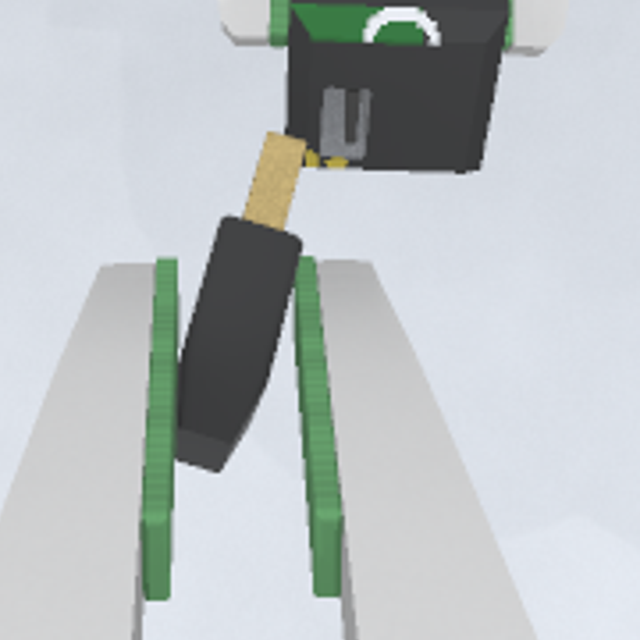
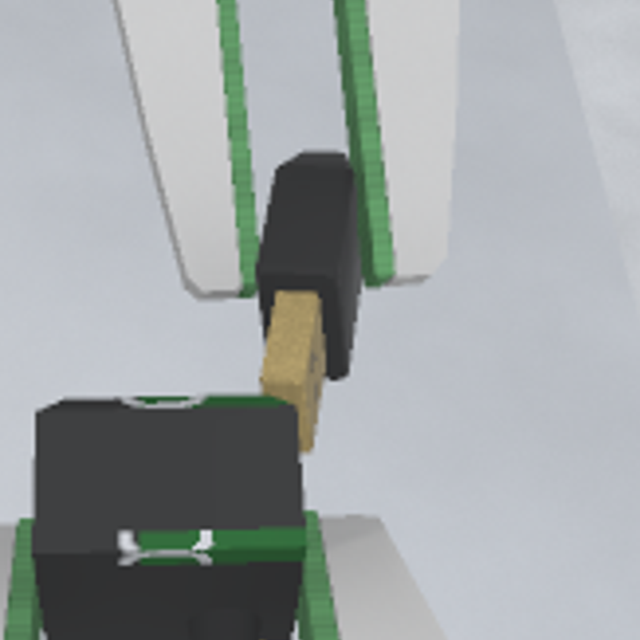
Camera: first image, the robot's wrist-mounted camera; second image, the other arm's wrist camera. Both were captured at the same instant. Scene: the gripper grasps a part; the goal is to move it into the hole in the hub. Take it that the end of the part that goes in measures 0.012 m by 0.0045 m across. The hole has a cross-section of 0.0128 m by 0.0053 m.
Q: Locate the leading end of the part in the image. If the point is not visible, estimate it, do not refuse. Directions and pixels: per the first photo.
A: x=280, y=158
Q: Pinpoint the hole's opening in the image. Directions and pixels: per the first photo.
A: x=344, y=123
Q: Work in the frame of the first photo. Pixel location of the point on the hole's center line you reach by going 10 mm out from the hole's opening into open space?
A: x=345, y=196
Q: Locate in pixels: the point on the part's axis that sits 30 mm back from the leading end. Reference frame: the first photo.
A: x=208, y=418
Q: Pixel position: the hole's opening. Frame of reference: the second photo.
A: x=217, y=465
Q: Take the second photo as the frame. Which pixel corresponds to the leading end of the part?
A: x=286, y=418
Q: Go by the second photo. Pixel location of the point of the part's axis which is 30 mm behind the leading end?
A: x=323, y=207
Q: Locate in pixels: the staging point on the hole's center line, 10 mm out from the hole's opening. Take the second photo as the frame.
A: x=213, y=376
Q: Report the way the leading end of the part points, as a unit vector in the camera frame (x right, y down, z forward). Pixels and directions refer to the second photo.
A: [-0.17, 0.67, -0.72]
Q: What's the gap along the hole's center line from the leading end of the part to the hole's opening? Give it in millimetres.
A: 5 mm
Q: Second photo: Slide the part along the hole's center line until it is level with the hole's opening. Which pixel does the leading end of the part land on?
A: x=289, y=464
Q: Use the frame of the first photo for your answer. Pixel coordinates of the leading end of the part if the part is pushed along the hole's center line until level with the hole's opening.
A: x=281, y=122
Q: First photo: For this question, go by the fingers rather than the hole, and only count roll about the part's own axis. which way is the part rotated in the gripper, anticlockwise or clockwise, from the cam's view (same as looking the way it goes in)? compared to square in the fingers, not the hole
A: clockwise
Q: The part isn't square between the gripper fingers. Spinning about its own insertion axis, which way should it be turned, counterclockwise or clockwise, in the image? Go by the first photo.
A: counterclockwise
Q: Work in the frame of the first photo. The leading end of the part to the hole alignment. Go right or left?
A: right
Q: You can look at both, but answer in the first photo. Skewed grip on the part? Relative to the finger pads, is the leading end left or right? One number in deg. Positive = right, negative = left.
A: 16
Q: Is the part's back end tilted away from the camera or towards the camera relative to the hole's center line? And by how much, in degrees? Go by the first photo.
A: away, 9 degrees
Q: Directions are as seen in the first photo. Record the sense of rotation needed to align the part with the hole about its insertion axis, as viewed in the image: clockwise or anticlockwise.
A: anticlockwise
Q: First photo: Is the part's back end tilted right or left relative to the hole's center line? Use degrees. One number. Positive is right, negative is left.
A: -12
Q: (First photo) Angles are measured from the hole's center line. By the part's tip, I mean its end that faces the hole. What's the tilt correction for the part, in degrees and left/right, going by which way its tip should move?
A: 12° left
